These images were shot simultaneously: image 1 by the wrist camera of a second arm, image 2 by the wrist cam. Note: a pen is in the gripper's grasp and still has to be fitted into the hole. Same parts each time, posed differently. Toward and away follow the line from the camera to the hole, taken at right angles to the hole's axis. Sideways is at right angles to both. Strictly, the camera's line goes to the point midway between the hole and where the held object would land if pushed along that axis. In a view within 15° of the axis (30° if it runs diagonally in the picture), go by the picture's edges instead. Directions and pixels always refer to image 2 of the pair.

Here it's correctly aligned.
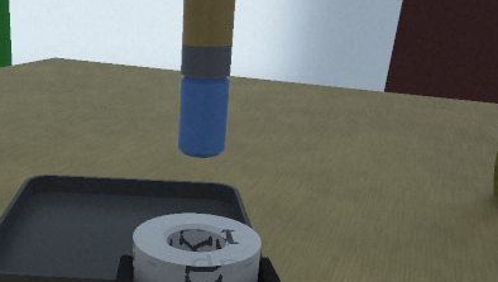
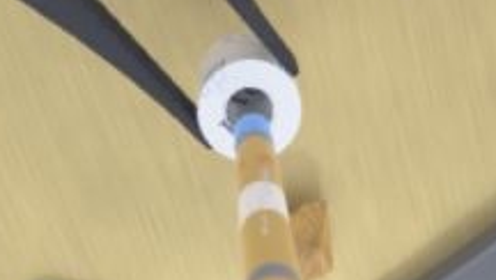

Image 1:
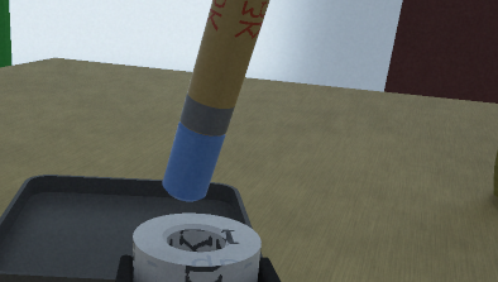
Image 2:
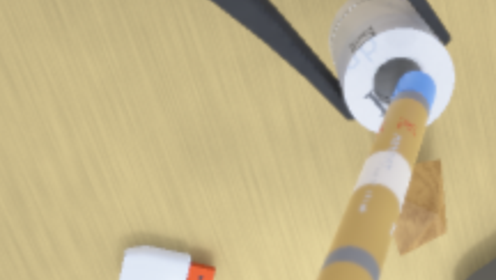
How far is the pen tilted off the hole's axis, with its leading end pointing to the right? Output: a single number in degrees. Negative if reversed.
13.7
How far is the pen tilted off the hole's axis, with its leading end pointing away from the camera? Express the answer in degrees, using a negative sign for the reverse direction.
8.3
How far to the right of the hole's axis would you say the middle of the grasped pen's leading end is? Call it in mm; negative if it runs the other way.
3

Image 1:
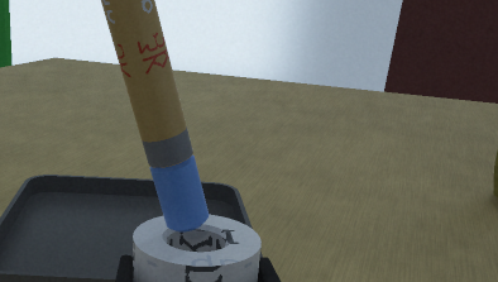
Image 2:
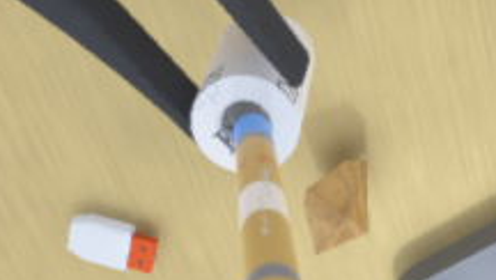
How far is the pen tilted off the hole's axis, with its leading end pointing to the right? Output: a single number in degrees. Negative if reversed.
-6.2
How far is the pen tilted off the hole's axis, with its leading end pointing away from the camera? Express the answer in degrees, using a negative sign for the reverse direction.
15.5
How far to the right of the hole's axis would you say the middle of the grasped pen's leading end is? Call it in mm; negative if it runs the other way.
2
